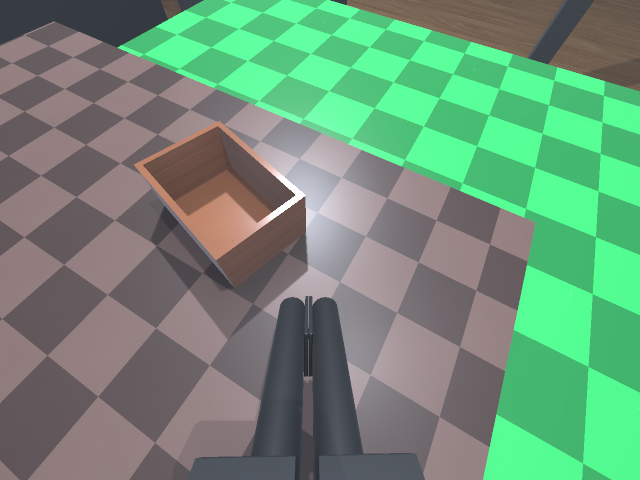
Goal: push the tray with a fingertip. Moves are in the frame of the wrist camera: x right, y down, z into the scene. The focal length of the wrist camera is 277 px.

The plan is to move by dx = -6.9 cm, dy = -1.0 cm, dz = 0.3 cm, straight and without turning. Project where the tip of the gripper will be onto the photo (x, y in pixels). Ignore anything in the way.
(174, 293)

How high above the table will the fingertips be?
3.8 cm

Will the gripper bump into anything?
No.

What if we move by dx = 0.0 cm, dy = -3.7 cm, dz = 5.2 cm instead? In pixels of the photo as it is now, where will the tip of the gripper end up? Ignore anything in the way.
(311, 241)

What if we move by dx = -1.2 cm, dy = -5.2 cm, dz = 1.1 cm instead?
(287, 214)

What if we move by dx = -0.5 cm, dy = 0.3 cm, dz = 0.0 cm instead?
(299, 320)

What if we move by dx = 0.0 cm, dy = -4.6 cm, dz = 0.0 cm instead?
(308, 222)

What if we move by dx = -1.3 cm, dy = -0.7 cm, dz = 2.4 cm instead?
(288, 292)

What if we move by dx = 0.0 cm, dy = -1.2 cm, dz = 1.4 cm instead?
(309, 286)

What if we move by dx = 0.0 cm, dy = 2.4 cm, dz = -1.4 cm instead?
(307, 375)

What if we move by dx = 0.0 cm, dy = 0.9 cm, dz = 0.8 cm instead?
(309, 327)
